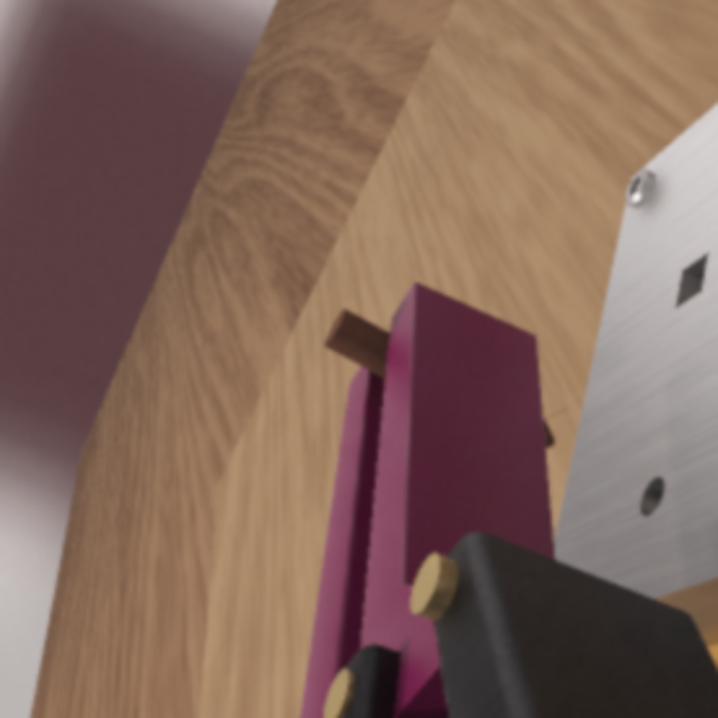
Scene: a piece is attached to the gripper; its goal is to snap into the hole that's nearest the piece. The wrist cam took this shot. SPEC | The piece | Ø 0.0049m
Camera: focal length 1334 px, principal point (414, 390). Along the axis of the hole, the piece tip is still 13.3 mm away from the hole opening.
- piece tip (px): (553, 443)
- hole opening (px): (652, 496)
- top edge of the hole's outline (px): (660, 476)
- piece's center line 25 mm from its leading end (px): (365, 343)
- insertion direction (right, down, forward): [0.89, 0.38, 0.26]
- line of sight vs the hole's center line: 63.8 deg
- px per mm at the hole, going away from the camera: 3.8
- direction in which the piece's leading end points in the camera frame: [0.86, 0.46, 0.21]
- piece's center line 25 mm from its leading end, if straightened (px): (359, 361)
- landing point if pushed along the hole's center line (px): (649, 484)
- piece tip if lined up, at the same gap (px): (554, 455)
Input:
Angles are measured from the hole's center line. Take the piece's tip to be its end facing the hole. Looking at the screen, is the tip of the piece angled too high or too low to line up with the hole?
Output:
Too low
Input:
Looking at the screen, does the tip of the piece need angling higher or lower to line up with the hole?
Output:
Higher
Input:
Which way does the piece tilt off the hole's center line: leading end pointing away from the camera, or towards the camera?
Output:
towards
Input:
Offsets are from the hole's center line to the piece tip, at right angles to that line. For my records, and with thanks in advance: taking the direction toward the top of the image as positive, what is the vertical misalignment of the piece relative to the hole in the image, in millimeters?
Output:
+1.2 mm
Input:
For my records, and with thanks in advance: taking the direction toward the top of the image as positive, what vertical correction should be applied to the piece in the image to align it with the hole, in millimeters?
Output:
-1.2 mm
